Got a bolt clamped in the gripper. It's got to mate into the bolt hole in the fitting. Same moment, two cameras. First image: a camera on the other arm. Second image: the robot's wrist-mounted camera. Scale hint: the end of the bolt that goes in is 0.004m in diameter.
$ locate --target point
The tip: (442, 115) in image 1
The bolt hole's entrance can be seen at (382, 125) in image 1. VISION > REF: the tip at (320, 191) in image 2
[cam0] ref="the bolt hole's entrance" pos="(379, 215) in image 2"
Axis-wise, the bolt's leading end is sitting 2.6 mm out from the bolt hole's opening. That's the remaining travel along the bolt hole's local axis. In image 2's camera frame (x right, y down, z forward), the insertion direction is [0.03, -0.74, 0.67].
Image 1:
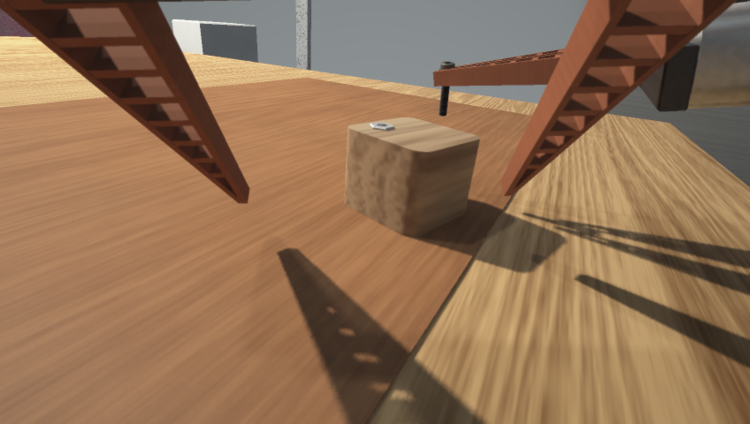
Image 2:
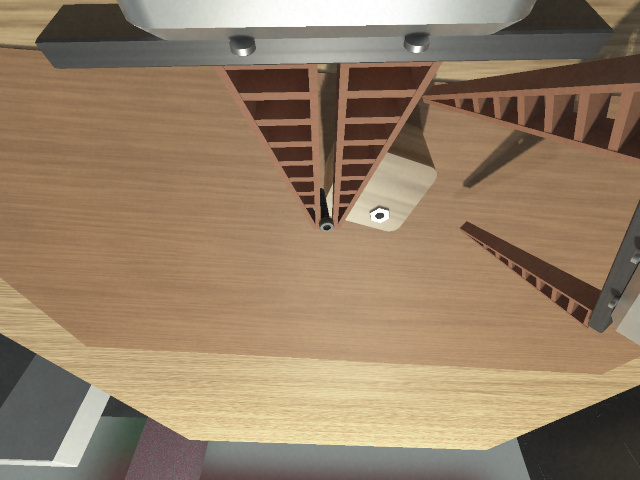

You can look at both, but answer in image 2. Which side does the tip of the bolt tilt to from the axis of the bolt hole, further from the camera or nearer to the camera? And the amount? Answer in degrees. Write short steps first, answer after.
Tip at (320, 191)
20 mm back along its center line: (325, 221)
If it were straight, that would be at (318, 221)
The difference has a component of 0.8 px further from the camera
At about 1.72 px/mm, that's 0.8 / 1.72 = 0.5 mm
Its rear end leans asin(0.5 / 20) = 1° that way, so its tip points nearer to the camera
Answer: nearer, 1°

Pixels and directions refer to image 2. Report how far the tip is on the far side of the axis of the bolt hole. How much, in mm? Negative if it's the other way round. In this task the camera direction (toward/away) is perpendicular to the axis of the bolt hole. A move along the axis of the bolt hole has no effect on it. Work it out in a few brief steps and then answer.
Image 2: tip at (320, 191), bolt hole at (379, 215)
Image 1: tip at (442, 115), bolt hole at (382, 125)
Let g be the gap along the axis, d the offset away from image 2's camera, and s the offset to the right in image 2
s ≈ -28.1 mm
In image 2 it looks -15.0 mm out along the axis: 0.7 g + 0.71 d + 0.09 s = -15.0
In image 1 it looks 27.8 mm across the axis (right is positive): -0.95 d - 0.32 s = 27.8
Solving: g = 2.3 mm, d = -19.8 mm
Answer: -19.8

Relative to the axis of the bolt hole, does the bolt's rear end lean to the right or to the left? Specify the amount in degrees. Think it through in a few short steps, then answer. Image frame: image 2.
Tip at (320, 191)
20 mm back along its center line: (325, 221)
If it were straight, that would be at (318, 221)
The difference has a component of 7.6 px to the right
At about 2.39 px/mm, that's 7.6 / 2.39 = 3.2 mm
Its rear end leans asin(3.2 / 20) = 9° that way, so its tip points to the left
Answer: right, 9°

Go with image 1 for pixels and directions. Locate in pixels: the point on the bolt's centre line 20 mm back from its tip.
(447, 71)

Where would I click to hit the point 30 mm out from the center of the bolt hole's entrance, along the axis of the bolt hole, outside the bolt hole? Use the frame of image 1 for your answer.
(389, 48)

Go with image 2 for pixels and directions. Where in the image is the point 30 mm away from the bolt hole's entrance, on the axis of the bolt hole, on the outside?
(385, 262)

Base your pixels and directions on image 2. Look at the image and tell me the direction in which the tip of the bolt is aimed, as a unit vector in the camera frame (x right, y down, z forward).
[-0.13, -0.74, 0.66]

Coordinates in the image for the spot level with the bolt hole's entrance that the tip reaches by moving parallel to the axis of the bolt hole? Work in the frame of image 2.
(320, 187)

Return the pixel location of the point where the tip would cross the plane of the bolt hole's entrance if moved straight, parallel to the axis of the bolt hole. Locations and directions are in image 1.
(441, 120)
